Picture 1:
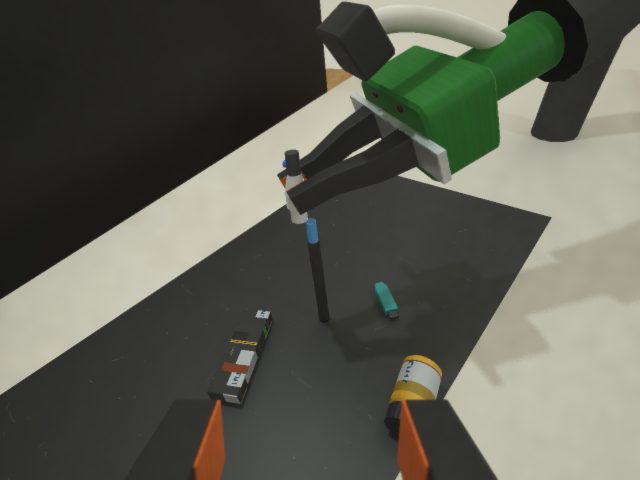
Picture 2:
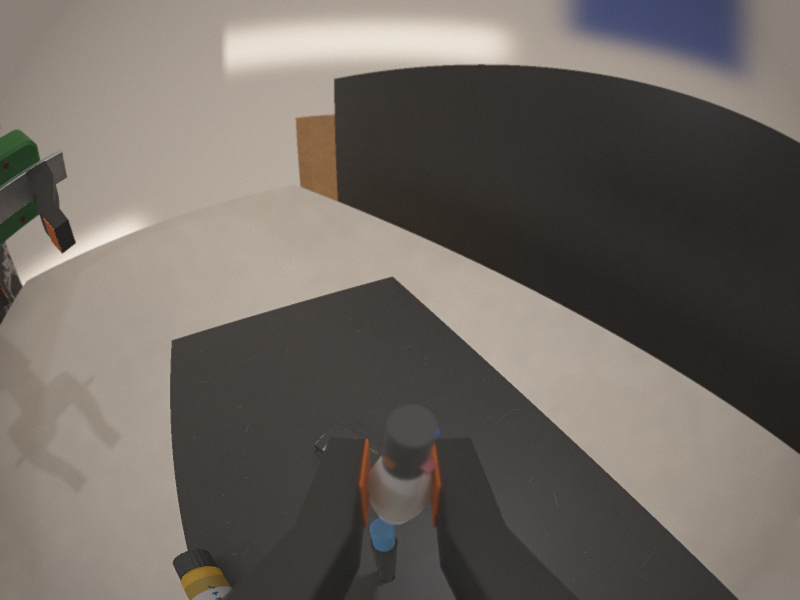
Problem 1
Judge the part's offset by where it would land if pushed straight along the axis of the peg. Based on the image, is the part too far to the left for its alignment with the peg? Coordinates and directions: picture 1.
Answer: Yes
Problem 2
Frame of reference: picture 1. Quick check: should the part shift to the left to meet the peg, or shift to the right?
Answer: It should shift to the right.
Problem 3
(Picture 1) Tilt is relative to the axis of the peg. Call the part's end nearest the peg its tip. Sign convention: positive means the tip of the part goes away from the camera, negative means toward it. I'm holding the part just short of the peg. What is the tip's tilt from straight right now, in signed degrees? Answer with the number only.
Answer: -3
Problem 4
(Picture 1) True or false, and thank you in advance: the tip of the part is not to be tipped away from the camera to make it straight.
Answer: False
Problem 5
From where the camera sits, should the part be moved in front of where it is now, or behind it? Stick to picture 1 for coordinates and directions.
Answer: in front
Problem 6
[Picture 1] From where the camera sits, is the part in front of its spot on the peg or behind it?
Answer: behind
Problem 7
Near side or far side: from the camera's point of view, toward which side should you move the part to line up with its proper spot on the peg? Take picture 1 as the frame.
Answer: Near side
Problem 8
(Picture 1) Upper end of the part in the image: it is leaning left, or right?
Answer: right
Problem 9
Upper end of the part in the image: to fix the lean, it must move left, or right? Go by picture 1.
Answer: left
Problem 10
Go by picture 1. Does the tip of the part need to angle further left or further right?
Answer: Further right
